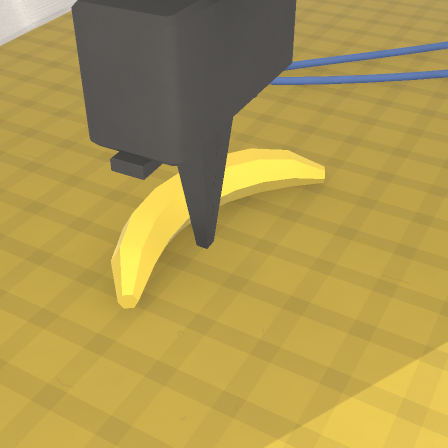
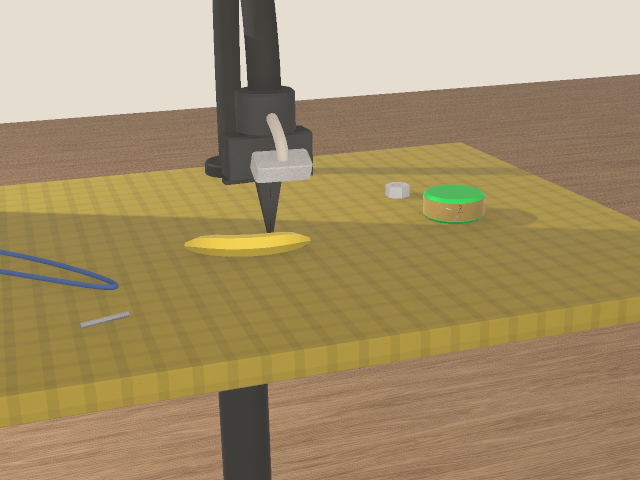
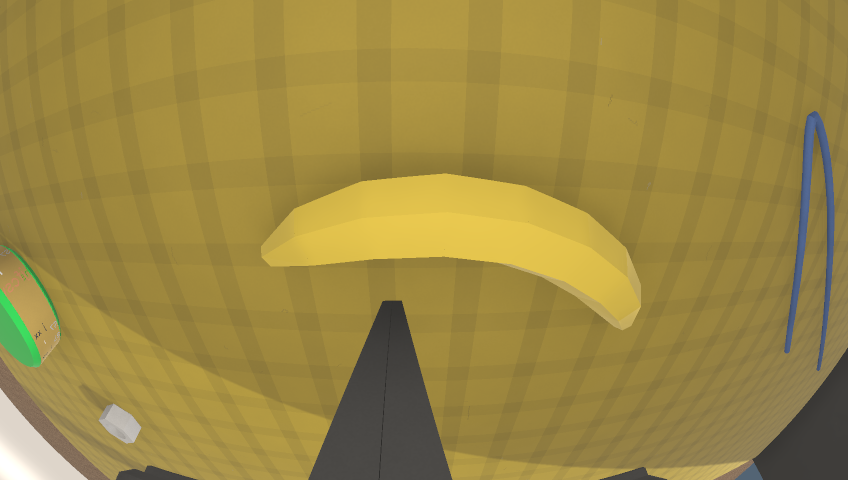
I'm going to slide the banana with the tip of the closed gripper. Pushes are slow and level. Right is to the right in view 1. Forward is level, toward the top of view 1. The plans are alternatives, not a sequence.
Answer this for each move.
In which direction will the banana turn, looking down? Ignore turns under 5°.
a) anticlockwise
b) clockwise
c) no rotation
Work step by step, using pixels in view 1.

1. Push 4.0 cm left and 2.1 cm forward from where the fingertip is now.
Center of mass: [203, 200]
Path: [205, 244] to [130, 220]
Looking along the push, its line passes 3.7 cm left of the center of mass.
Pushing on the left turns it clockwise.
Answer: b

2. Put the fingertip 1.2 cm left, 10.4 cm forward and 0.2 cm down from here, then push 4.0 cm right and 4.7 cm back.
Center of mass: [203, 200]
Path: [189, 145] to [255, 185]
Looking along the push, its line passes 3.2 cm left of the center of mass.
Pushing on the left turns it clockwise.
Answer: b
